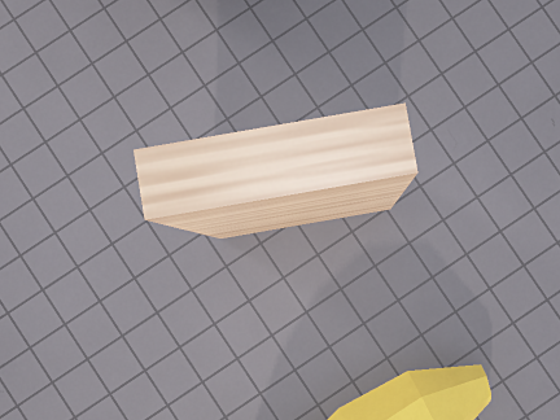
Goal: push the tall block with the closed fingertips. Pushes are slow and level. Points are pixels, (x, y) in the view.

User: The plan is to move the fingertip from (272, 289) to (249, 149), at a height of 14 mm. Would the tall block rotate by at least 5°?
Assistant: Yes.
